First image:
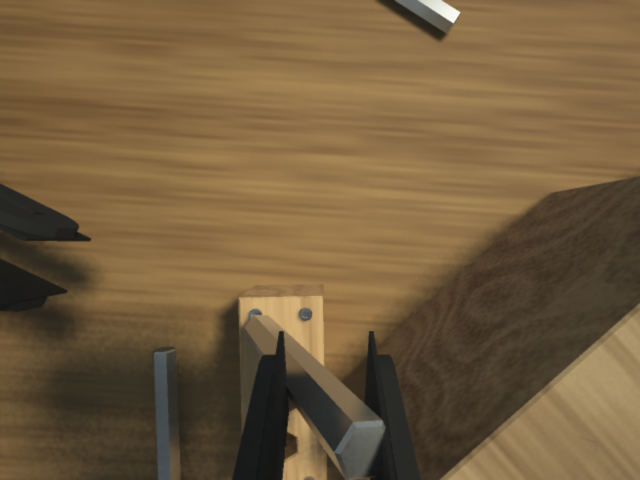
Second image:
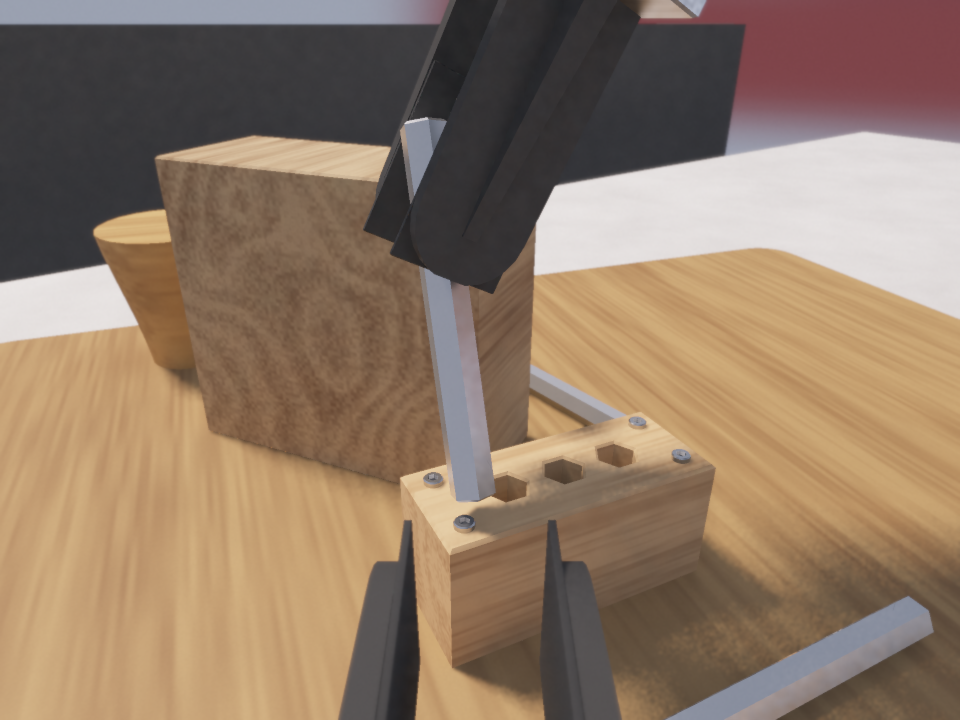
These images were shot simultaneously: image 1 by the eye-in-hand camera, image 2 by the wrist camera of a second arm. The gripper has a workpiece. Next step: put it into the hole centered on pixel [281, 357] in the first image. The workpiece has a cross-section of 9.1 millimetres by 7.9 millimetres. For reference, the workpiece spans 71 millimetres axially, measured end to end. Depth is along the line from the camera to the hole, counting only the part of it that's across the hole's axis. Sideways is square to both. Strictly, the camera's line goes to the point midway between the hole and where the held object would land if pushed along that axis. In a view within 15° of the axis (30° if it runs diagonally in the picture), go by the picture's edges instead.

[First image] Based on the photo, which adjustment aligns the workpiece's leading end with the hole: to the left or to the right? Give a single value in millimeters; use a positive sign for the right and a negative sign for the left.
10.2
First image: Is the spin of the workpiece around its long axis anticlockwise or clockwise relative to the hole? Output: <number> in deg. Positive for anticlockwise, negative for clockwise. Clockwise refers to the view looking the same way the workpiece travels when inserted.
22
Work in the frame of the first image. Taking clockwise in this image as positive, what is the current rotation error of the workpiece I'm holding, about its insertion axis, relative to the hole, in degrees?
-22°
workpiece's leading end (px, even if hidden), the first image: (259, 327)
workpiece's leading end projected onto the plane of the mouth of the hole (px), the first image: (261, 324)
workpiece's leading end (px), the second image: (473, 496)
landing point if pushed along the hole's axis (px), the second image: (473, 516)
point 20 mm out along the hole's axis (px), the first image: (272, 380)
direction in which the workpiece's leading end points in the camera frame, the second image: [0.13, 0.99, 0.11]
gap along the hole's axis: 4.9 mm
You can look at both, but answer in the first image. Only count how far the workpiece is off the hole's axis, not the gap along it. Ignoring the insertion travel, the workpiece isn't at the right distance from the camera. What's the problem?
It's too close to the camera.
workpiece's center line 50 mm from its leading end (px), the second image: (438, 238)
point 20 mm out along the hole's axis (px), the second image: (509, 403)
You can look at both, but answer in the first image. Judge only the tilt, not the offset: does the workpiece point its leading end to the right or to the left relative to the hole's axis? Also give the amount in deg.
left, 19°
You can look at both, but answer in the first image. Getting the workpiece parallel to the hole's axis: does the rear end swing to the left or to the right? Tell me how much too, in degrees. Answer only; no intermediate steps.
left, 19°
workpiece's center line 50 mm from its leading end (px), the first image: (314, 391)
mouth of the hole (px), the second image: (506, 486)
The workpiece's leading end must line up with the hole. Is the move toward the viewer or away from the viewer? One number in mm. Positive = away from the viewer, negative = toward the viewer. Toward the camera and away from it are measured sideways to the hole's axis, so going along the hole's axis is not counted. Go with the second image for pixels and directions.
10.0
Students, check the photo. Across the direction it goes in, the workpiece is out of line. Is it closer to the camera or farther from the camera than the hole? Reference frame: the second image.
Closer
